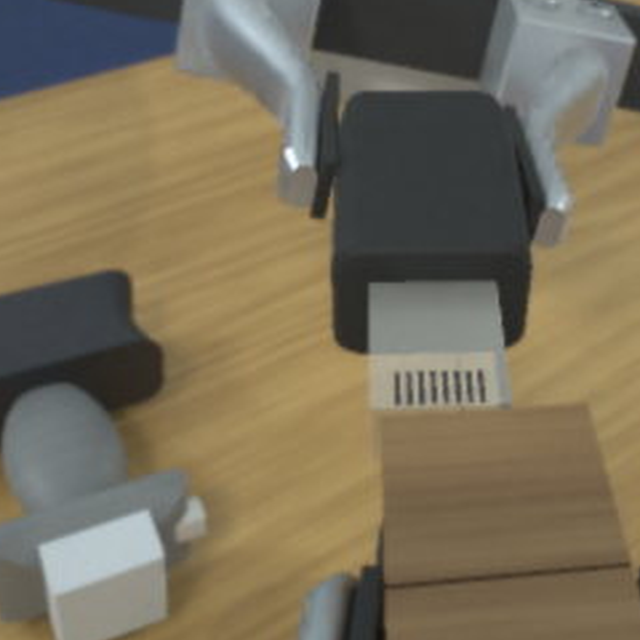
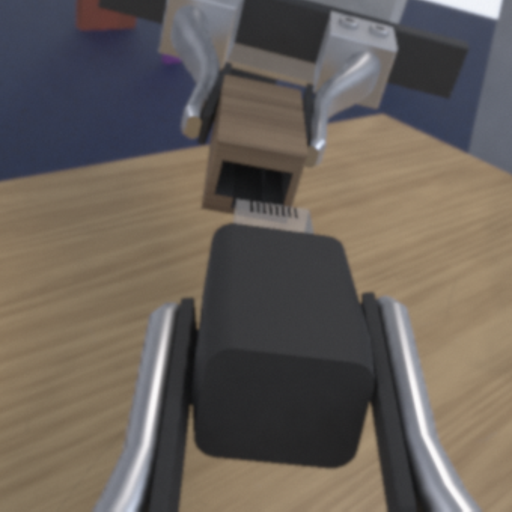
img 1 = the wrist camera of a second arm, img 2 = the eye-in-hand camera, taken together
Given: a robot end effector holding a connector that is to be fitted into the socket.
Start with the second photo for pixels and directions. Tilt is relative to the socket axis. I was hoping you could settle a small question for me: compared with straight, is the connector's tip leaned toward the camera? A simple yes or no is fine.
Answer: No
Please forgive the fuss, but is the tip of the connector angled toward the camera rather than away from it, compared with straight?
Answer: No
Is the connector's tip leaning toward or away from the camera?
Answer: It's leaning away from the camera.
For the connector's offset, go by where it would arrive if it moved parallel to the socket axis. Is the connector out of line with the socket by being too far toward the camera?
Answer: No
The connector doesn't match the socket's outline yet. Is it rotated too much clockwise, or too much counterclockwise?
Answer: It's rotated too much counterclockwise.
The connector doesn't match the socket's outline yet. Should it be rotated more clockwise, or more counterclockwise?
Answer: It should be rotated more clockwise.
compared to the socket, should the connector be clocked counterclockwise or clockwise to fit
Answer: clockwise
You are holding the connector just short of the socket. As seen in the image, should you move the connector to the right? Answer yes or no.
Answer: No
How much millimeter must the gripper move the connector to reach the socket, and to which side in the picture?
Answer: 2.7 mm to the left
